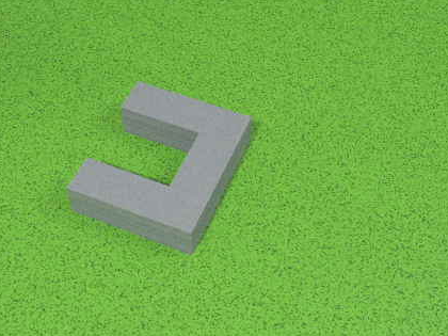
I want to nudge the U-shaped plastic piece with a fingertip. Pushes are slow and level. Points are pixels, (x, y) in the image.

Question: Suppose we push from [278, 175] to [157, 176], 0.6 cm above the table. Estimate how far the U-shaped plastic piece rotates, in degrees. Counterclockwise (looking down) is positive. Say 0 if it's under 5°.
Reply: 0
